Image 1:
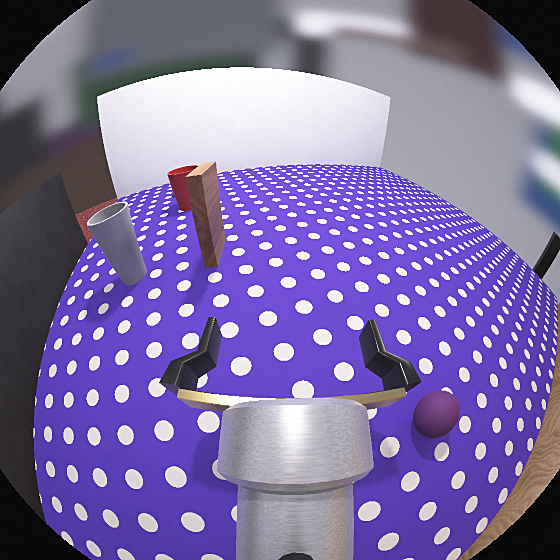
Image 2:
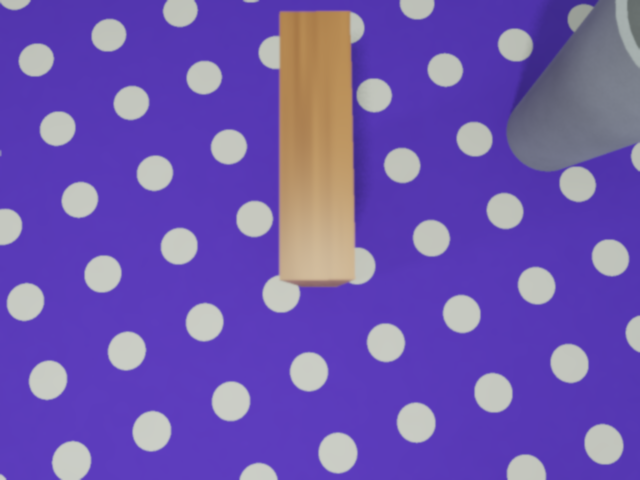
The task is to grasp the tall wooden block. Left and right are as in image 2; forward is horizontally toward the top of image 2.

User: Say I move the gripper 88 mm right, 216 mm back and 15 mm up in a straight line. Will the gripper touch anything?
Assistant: Yes.
